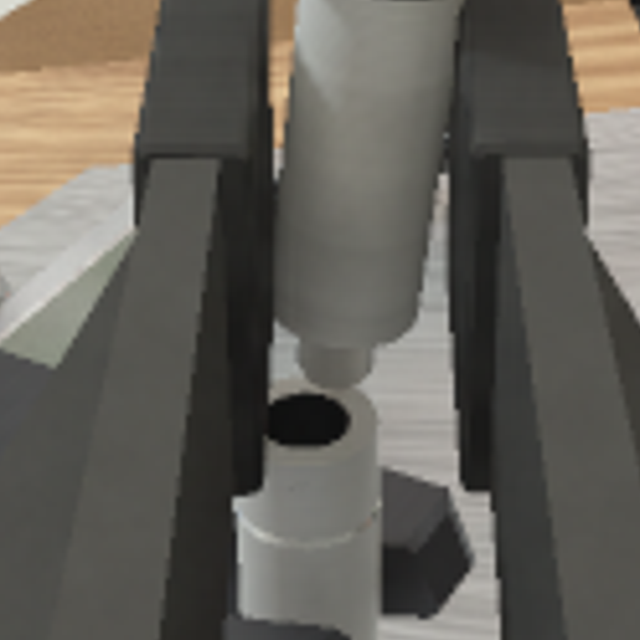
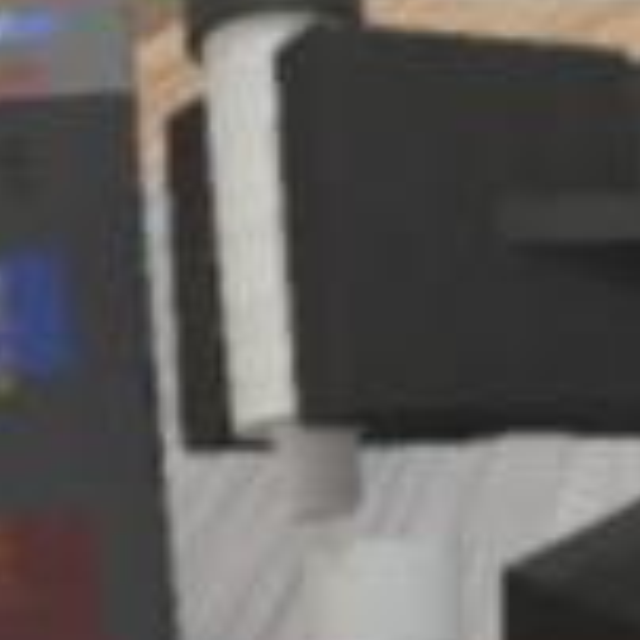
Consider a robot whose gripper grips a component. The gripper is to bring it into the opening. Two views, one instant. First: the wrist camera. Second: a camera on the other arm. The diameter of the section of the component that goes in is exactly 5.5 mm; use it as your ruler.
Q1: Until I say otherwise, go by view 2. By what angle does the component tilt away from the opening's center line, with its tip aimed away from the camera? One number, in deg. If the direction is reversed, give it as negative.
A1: -5.6

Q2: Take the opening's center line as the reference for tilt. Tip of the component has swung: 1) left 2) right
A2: 2
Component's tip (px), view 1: (333, 371)
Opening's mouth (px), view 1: (305, 420)
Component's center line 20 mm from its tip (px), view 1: (364, 137)
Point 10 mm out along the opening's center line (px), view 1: (302, 308)
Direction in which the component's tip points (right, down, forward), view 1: [-0.11, 0.92, 0.37]
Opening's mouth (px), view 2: (382, 541)
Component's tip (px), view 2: (323, 515)
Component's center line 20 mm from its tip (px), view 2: (295, 229)
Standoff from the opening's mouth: 2 mm
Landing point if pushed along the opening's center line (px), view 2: (324, 544)
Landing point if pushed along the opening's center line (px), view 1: (333, 392)

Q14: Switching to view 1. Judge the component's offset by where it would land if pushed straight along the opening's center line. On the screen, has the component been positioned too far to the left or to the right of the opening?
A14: It has been positioned too far to the right.

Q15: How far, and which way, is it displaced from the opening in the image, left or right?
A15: 2 mm right
